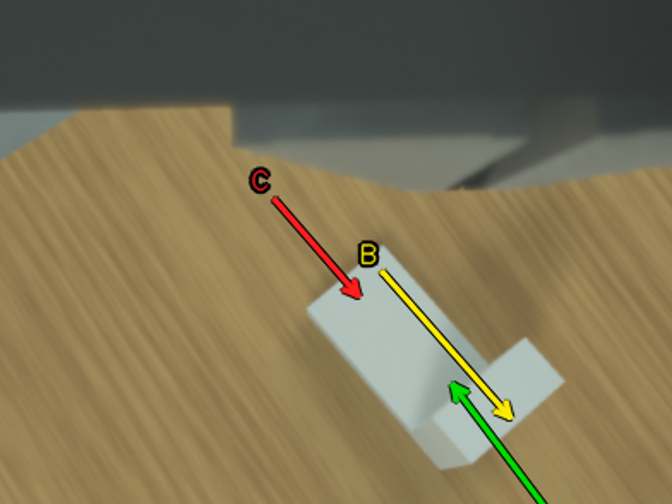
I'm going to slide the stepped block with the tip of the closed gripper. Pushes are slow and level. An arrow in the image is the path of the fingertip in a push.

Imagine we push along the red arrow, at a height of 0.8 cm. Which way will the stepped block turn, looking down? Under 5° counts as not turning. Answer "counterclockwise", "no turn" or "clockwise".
no turn
